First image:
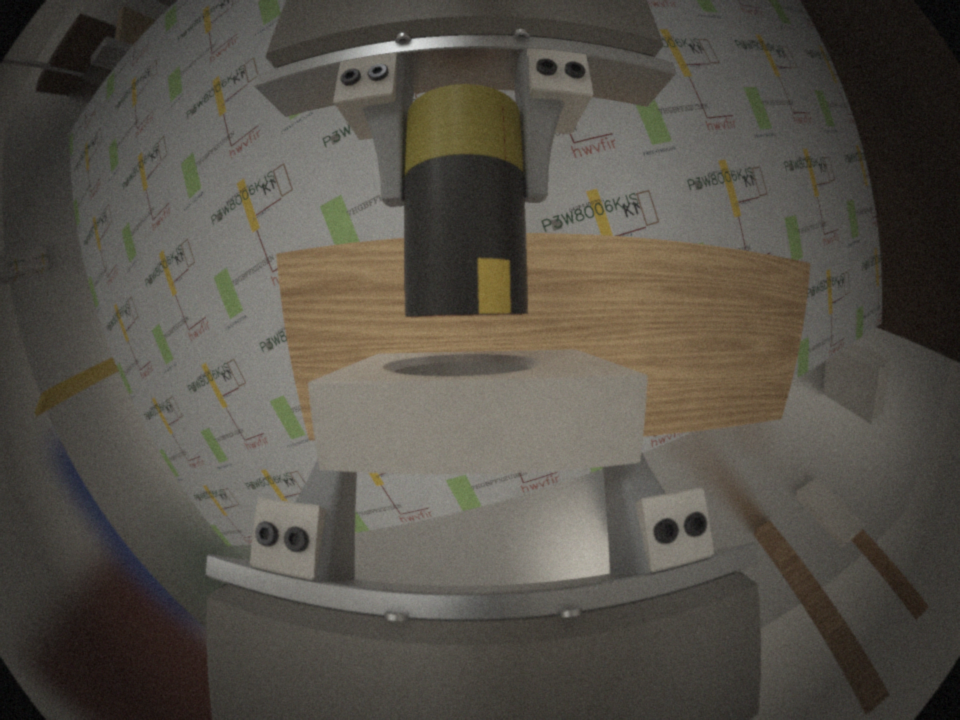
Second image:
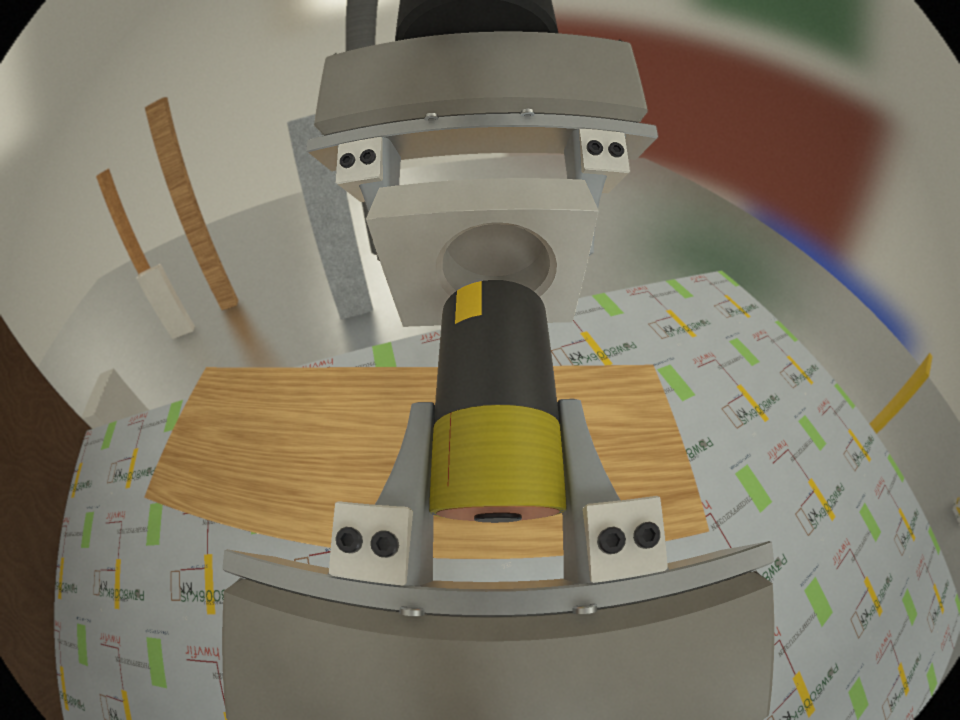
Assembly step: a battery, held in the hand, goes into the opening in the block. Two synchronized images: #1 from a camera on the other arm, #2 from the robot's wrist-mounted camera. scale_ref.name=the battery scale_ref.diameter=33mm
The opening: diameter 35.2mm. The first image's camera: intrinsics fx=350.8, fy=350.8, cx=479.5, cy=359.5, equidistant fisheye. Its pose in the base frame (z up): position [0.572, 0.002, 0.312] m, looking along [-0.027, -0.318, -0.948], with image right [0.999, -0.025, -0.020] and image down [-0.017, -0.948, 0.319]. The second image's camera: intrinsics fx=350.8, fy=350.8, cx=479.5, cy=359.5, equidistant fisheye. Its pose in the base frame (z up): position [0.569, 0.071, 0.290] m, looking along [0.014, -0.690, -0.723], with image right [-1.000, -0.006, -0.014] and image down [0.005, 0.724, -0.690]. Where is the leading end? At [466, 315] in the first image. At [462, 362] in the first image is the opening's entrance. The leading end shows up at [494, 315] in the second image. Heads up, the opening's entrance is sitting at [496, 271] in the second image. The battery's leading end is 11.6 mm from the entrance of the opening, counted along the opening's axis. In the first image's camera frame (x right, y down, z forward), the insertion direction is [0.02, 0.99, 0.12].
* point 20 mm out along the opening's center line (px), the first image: [460, 281]
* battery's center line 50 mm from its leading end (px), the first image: [463, 145]
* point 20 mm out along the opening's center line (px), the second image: [498, 319]
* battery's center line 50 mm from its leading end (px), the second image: [497, 472]
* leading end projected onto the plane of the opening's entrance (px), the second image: [493, 289]
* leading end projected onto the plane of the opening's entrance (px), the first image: [467, 358]

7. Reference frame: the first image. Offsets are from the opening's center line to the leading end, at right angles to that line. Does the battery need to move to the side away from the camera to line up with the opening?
No

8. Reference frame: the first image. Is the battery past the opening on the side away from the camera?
Yes

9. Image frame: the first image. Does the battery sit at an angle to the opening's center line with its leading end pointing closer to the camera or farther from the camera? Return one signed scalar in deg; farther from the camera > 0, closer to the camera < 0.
0

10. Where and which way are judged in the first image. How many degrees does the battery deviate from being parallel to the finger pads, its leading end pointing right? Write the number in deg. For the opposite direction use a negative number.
0

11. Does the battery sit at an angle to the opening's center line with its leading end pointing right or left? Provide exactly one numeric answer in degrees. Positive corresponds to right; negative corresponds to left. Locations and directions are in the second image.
0
